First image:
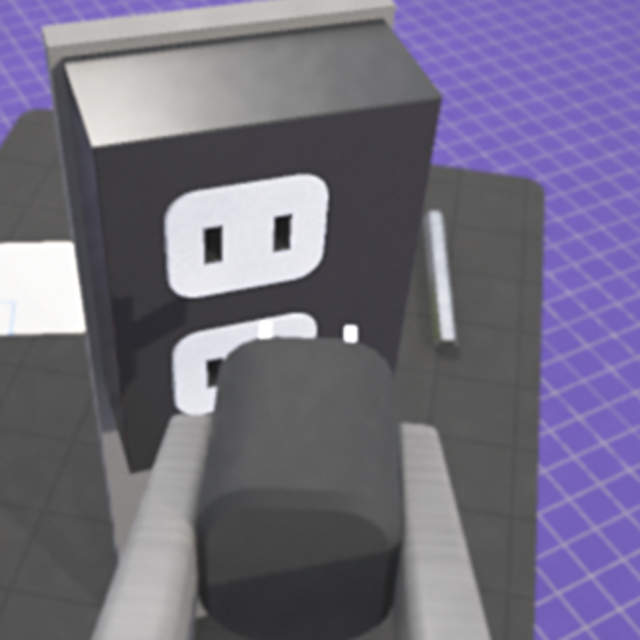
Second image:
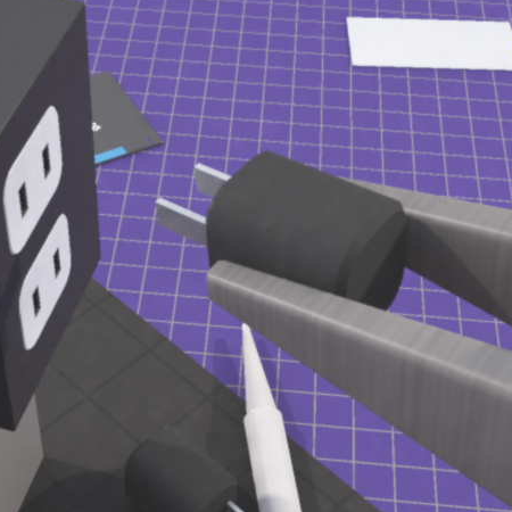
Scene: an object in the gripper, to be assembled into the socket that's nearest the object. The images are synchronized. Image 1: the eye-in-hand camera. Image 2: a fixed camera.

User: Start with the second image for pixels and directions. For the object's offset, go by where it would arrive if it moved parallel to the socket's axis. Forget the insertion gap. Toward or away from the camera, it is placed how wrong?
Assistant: Too much toward the camera

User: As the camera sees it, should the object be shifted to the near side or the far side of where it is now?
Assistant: the far side

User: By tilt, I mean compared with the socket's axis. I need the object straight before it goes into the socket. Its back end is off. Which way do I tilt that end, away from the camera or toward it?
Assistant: Away from the camera.

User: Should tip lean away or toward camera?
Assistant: toward

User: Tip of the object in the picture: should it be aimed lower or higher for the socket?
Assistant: lower

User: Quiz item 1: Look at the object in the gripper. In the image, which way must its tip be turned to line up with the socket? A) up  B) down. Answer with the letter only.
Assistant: B

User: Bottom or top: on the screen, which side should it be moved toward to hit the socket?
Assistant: bottom
